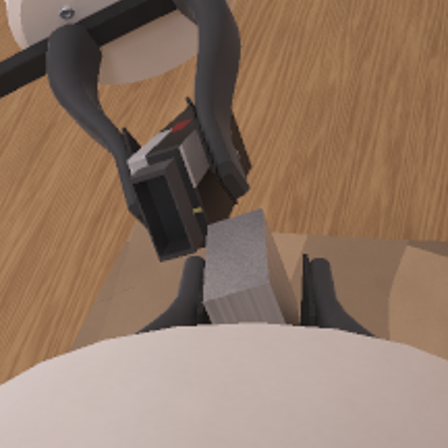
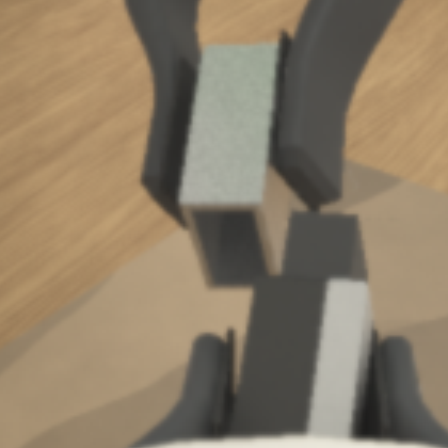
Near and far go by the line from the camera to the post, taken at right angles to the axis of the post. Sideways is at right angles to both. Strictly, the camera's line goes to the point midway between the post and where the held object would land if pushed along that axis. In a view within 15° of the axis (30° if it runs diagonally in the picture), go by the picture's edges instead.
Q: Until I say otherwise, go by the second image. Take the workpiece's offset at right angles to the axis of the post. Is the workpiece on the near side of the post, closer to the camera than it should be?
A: No
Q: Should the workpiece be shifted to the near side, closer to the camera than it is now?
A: Yes
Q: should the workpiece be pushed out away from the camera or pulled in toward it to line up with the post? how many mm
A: pulled in toward the camera, 17.5 mm
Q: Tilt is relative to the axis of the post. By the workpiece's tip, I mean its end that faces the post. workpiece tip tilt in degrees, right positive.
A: 3
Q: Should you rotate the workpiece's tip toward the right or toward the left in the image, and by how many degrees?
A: Toward the left, 3°
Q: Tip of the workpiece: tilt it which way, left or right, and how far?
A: 3° to the left
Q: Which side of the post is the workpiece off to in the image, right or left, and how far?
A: Left, 13.9 mm
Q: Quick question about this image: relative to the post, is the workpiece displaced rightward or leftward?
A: It's displaced leftward.
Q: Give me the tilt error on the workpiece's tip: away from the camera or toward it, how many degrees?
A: Toward the camera, 10°
